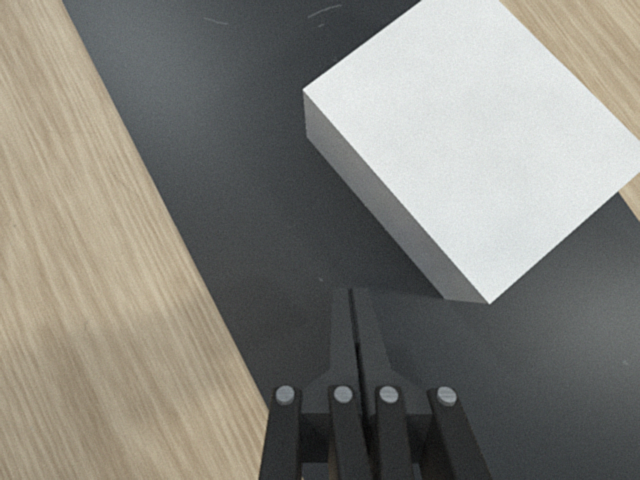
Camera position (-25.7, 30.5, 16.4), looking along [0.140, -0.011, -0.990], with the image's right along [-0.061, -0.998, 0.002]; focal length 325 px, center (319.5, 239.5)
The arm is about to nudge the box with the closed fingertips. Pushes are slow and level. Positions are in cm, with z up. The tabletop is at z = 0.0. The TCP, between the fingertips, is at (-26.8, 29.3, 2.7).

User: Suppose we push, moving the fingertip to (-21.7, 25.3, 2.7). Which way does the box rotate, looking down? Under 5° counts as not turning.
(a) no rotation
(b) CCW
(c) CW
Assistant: a
